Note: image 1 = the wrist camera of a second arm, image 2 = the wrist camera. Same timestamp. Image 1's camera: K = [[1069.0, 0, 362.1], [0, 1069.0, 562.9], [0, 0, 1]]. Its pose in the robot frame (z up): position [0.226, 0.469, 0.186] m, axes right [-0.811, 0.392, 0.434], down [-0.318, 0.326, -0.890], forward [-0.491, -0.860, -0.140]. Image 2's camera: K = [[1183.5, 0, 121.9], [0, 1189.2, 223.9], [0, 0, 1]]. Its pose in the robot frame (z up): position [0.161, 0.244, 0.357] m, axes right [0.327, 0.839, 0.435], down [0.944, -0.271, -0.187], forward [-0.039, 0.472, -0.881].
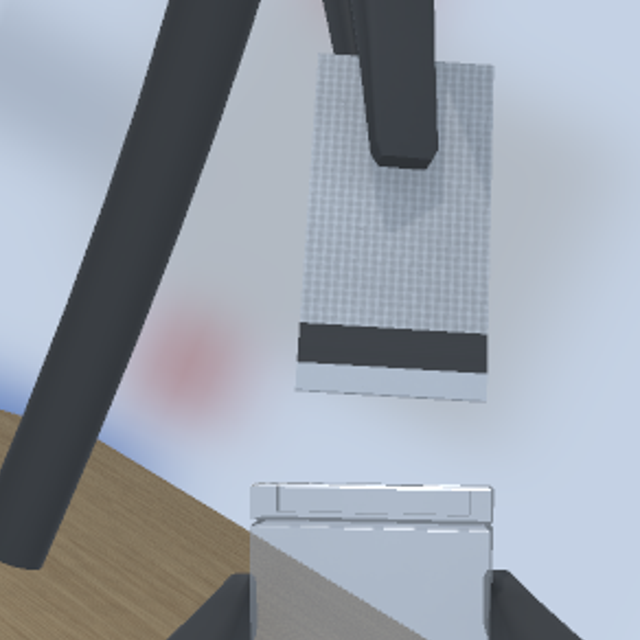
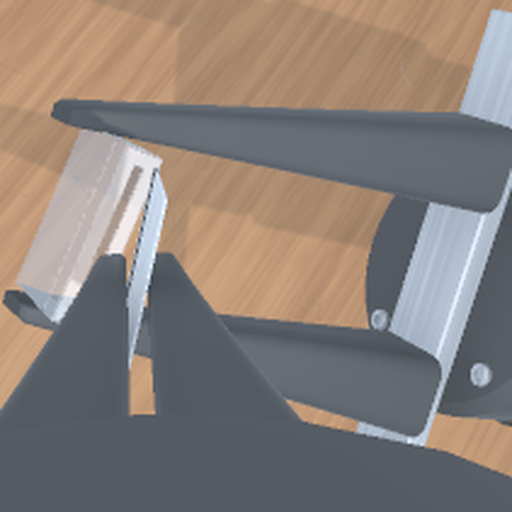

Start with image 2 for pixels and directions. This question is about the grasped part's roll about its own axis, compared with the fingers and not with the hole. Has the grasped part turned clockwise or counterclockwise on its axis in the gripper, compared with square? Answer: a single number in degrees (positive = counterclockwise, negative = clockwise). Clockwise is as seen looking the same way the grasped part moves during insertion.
-14.8
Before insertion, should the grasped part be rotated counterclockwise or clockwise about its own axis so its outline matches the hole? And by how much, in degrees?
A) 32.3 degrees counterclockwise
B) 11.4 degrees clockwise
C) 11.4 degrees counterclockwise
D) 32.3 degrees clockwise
B
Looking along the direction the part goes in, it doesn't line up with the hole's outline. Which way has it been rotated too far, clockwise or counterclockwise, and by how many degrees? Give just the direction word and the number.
counterclockwise 11.4
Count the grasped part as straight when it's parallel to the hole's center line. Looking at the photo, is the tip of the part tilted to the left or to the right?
To the right.
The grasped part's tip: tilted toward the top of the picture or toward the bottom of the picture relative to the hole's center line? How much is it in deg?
7.5 degrees down
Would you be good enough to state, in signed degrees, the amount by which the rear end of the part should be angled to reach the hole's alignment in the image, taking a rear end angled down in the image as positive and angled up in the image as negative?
+7.5°
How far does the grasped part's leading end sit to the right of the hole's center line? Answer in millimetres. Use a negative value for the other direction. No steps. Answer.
1
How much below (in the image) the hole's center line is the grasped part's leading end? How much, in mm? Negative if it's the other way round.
-2
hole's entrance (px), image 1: (372, 484)
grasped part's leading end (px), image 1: (391, 395)
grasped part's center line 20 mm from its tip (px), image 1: (396, 264)
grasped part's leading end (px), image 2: (138, 245)
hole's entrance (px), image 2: (107, 240)
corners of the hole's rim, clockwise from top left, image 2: (135, 166), (143, 169), (80, 313), (72, 310)
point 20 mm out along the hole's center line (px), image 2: (148, 271)
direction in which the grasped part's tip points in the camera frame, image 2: [0.01, -0.12, 0.99]
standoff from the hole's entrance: 12 mm
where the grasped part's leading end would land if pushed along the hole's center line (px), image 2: (113, 228)
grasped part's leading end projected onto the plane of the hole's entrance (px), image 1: (389, 485)
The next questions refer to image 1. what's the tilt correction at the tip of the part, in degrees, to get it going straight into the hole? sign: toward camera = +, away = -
-20.8°
